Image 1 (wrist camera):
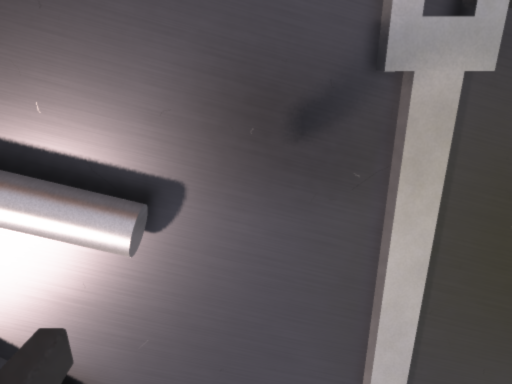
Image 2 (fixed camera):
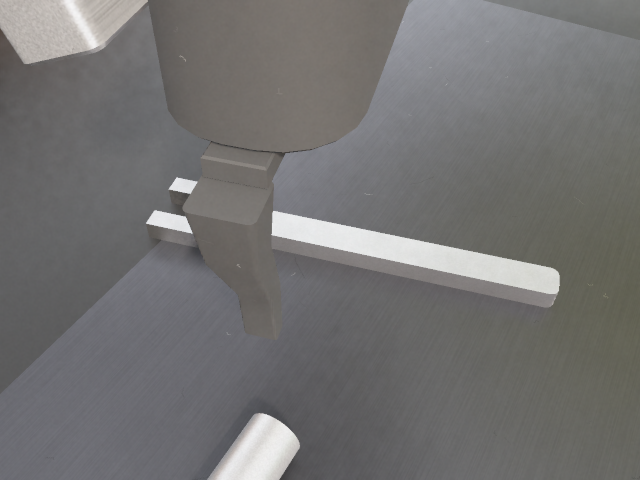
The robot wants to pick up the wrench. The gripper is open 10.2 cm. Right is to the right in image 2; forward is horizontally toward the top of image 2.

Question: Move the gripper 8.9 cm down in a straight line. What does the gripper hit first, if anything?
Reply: The steel rod
